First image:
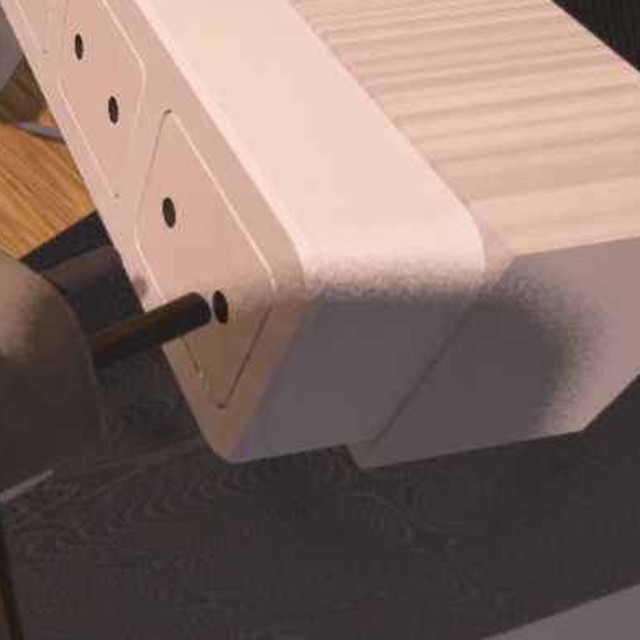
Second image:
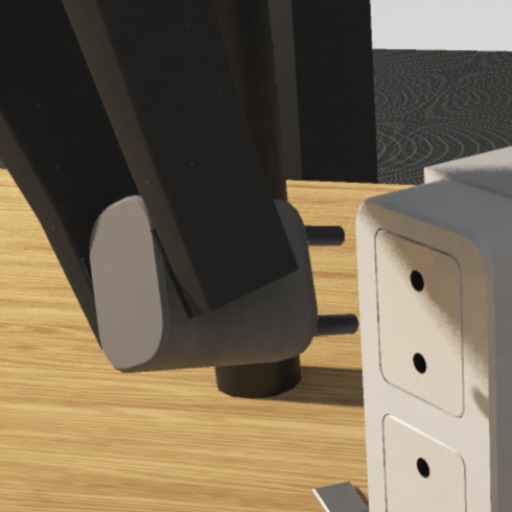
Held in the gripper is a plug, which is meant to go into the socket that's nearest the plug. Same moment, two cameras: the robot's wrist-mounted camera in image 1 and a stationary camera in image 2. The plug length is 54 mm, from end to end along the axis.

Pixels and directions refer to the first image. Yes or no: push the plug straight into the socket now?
No. Swing the plug's rear end 14 deg up in the image and 6 deg farther from the camera, pivoting on its tip. Twist it 26 deg clockwise, as seen from its rear end. Move the plug 2.4 mm up in the image and 13.6 mm farther from the camera. Then slide it straight in.
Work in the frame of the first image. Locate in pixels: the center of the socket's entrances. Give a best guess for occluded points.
(193, 257)
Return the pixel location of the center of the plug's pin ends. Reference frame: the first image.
(156, 280)
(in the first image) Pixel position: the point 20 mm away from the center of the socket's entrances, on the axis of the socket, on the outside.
(62, 277)
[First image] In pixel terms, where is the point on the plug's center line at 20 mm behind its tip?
(22, 339)
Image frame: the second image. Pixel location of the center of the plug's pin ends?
(346, 279)
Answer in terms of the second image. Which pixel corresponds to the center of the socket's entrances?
(418, 322)
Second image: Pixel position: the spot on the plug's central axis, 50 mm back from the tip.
(143, 284)
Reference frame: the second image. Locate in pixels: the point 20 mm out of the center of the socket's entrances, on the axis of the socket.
(342, 347)
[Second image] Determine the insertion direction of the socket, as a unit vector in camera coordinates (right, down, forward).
[0.77, -0.22, 0.60]
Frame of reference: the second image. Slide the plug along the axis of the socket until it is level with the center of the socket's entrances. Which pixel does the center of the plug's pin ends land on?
(390, 266)
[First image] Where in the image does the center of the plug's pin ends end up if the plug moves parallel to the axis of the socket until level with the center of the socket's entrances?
(240, 267)
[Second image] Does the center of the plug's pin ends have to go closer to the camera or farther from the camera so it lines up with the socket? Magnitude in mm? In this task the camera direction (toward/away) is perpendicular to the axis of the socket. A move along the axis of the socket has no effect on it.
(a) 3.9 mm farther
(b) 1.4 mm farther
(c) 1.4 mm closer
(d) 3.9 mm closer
d
